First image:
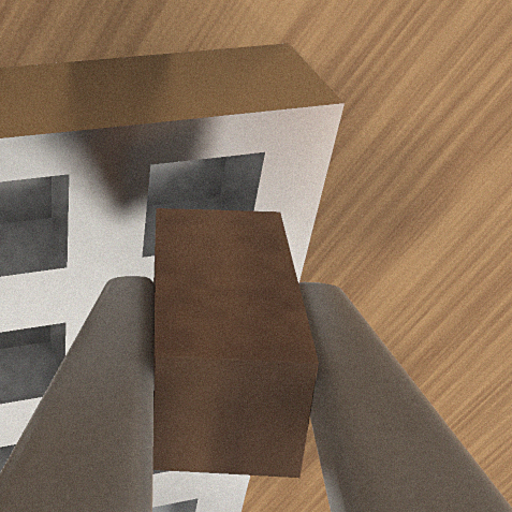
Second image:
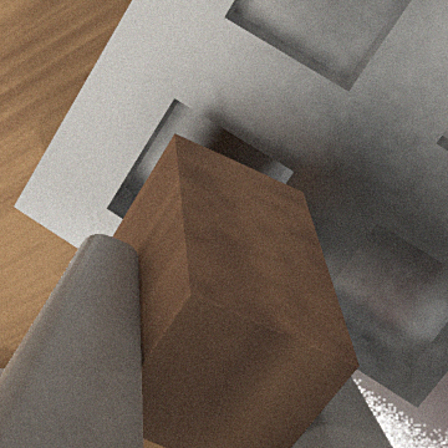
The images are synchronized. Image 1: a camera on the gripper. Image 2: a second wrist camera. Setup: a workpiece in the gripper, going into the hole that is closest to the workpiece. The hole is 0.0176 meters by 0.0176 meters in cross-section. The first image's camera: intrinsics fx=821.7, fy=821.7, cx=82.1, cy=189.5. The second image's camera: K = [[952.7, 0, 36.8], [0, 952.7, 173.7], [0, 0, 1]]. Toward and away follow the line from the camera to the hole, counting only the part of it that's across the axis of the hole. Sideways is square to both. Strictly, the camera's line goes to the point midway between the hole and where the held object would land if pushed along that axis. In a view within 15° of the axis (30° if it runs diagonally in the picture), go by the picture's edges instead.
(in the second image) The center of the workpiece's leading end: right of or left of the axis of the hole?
right
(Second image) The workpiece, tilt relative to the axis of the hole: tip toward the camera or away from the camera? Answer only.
toward
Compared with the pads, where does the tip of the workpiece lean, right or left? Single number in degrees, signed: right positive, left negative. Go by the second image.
0
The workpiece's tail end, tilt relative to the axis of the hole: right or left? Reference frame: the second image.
right
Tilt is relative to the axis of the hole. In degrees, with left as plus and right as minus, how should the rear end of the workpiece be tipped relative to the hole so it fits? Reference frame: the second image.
+17°
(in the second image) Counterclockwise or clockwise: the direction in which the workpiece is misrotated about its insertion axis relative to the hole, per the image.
counterclockwise
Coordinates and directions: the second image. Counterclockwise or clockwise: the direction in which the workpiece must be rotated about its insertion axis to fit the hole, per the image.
clockwise
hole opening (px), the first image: [201, 206]
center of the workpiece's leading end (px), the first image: [213, 261]
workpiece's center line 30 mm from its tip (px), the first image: [229, 414]
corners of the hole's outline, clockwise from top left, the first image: [150, 164], [265, 152], [247, 243], [141, 257]
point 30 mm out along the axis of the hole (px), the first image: [284, 353]
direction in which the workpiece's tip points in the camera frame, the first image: [0.08, -0.48, 0.87]
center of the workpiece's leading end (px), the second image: [203, 218]
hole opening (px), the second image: [197, 190]
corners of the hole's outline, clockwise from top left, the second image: [174, 98], [293, 171], [219, 280], [106, 208]
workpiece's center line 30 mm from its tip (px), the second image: [226, 389]
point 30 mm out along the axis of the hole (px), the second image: [157, 260]
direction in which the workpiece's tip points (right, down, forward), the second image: [0.08, -0.48, 0.87]
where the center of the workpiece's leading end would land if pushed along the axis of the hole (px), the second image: [214, 195]
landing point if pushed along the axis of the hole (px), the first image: [187, 211]
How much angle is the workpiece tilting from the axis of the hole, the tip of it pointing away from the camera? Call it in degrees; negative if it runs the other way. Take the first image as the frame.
16
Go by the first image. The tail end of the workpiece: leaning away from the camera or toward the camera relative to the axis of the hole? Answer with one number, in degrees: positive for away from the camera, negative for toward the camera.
-16
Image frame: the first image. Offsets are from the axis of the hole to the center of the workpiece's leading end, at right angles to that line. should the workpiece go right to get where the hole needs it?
yes
